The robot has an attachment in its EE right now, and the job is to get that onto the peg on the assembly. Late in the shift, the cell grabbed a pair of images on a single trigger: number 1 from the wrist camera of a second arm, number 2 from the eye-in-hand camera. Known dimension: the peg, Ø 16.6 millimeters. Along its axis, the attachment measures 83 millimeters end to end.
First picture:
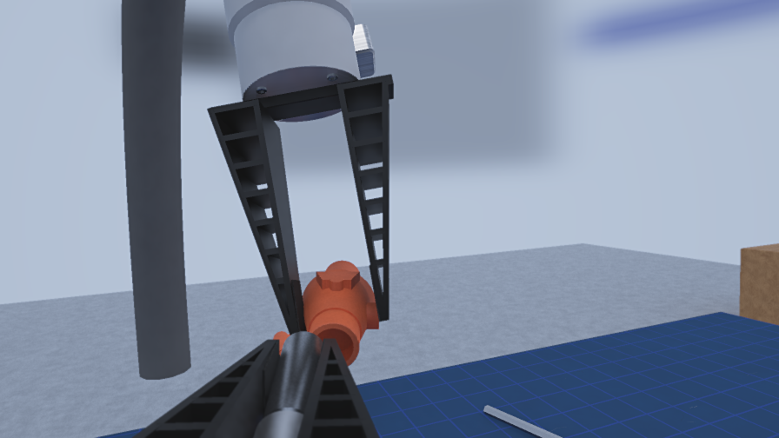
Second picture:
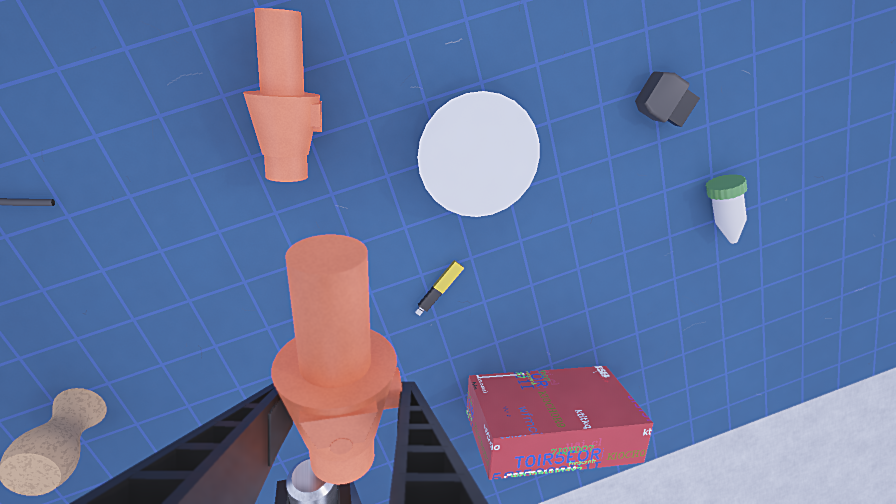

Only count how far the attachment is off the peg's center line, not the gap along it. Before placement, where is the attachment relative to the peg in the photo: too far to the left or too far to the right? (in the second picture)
It's too far to the right.

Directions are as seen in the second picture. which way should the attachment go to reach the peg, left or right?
left

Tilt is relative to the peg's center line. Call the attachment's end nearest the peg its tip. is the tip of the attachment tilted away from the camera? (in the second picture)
no

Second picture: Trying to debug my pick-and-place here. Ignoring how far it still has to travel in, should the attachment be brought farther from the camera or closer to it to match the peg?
Closer

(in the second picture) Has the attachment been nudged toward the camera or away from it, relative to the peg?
Away from it
